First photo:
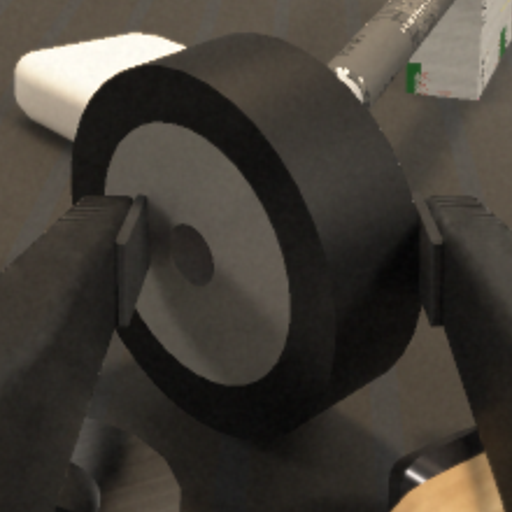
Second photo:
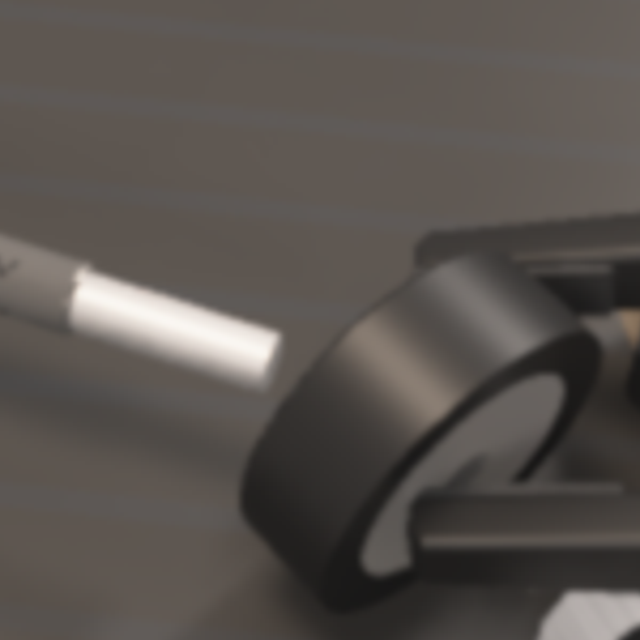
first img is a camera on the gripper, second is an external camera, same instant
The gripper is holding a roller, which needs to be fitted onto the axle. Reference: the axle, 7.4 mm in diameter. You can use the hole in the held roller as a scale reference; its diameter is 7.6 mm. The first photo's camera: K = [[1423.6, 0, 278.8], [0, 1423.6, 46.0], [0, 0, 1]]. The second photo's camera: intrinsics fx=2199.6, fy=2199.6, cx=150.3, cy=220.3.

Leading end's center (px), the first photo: (285, 210)
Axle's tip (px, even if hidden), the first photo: (289, 155)
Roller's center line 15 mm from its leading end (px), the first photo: (192, 254)
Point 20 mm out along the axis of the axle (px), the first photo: (241, 211)
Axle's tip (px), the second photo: (271, 364)
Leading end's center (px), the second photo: (377, 389)
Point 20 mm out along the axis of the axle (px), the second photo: (429, 416)
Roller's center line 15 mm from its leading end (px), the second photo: (463, 474)
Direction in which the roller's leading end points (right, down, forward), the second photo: [-0.63, -0.64, 0.45]
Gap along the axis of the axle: 12.7 mm
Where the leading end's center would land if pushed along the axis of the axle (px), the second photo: (279, 357)
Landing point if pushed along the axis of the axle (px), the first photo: (312, 175)

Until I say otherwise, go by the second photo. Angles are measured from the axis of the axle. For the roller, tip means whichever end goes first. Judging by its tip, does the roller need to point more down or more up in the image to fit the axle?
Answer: down

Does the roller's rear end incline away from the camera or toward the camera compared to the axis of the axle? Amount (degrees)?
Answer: Toward, 14°

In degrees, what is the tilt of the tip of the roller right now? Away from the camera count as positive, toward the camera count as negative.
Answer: +14°

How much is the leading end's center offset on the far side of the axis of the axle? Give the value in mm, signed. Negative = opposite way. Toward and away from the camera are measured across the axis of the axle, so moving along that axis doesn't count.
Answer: 3.8

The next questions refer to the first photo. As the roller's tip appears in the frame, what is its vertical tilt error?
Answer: Tip tilted up

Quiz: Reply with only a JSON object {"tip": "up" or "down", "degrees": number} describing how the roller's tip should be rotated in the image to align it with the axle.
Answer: {"tip": "down", "degrees": 4}
